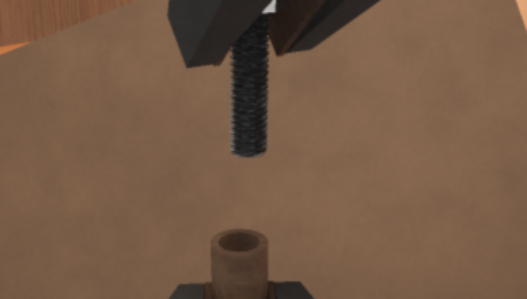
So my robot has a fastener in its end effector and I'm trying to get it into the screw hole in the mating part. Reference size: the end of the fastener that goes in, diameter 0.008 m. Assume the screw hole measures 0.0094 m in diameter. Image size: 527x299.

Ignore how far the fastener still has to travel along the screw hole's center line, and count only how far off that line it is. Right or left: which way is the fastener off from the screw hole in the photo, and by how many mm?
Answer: Right, 2.2 mm
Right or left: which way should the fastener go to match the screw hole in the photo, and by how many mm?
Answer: Left, 2.2 mm
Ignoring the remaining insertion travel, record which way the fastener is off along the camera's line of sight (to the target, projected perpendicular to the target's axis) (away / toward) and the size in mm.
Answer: Away, 1.1 mm
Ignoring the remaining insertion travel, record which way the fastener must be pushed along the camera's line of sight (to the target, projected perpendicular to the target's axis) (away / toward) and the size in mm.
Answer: Toward, 1.1 mm
